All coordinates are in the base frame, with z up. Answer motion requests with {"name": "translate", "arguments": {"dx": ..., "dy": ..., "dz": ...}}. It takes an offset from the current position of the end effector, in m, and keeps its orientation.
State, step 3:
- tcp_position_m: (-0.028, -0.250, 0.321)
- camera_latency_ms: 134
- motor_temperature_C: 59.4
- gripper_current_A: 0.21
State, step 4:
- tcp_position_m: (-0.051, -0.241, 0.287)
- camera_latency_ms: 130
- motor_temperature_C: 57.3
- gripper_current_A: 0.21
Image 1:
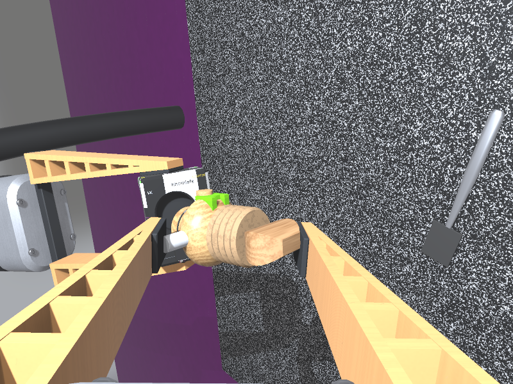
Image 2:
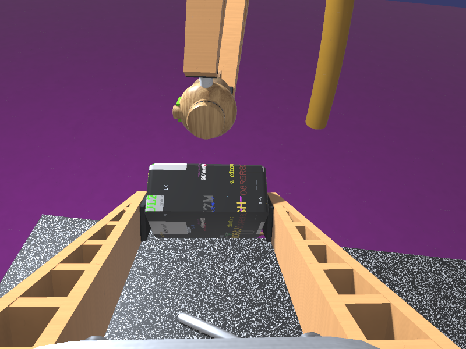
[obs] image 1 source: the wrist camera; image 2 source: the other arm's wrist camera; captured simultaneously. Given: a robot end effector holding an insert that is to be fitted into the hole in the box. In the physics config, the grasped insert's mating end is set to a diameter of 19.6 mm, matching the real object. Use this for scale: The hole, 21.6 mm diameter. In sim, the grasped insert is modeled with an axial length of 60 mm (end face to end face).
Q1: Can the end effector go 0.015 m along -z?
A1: {"name": "translate", "arguments": {"dx": 0.000, "dy": 0.000, "dz": -0.015}}
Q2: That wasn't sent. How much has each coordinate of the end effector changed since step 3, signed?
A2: (-0.023, 0.009, -0.034)
